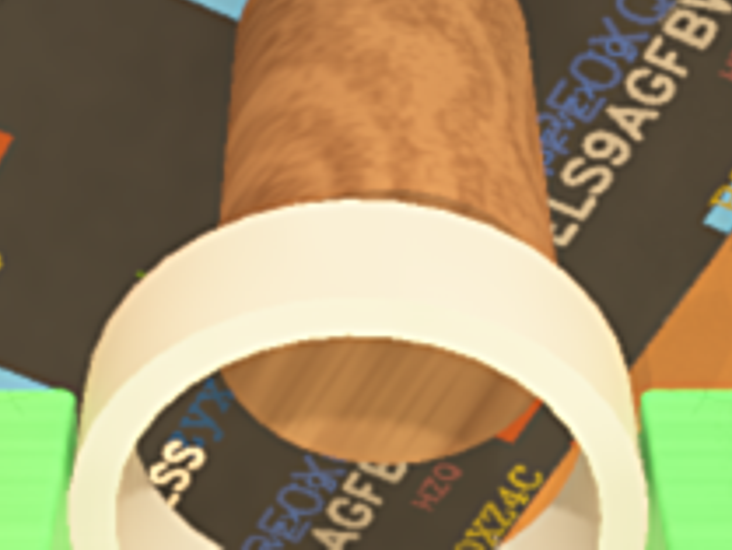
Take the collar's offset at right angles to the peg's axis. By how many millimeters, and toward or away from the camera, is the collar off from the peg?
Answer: 6.4 mm away from the camera.

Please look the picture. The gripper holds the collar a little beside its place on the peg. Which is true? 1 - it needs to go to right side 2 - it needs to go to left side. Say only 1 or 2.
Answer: 1

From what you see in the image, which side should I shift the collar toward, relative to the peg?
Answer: The right

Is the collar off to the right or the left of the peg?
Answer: It's off to the left.
